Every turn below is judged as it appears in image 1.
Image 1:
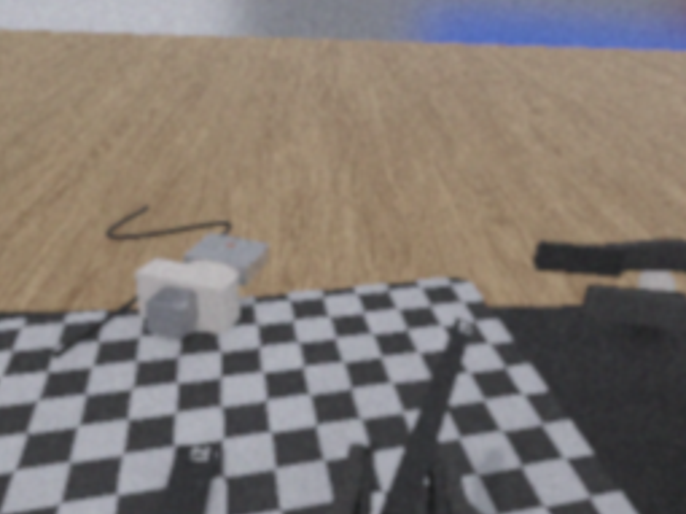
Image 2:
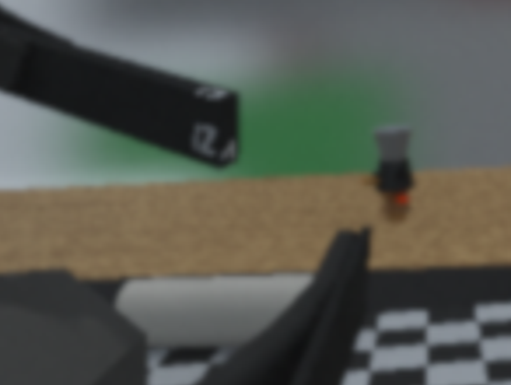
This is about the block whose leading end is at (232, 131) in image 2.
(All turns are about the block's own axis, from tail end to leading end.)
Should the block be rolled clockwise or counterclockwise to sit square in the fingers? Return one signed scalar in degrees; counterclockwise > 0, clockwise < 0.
15
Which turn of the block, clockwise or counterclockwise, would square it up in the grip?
Counterclockwise
